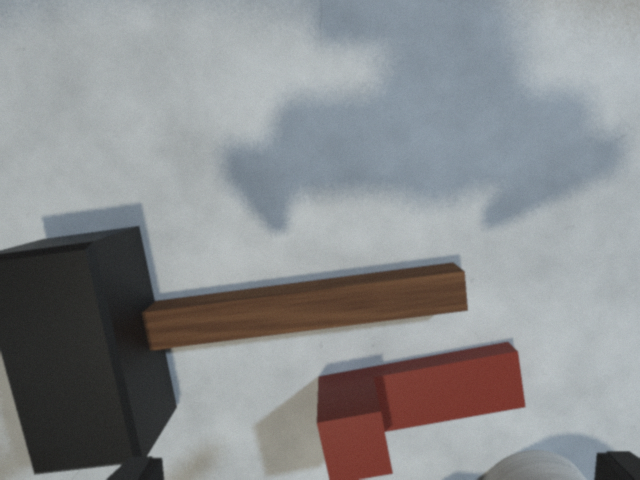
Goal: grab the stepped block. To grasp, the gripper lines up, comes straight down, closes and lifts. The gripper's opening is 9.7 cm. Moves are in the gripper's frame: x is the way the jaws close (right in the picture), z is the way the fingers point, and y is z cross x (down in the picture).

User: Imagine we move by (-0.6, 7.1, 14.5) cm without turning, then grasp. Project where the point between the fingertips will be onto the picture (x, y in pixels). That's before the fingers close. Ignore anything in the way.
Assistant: (338, 410)

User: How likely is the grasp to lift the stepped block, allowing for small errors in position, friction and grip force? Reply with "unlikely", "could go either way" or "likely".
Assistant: likely

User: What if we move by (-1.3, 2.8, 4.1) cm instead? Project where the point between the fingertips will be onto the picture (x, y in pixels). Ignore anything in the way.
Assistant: (322, 463)

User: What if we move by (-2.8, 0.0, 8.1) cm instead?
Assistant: (286, 337)

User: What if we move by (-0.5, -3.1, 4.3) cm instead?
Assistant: (344, 288)

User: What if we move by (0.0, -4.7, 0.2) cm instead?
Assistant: (376, 269)
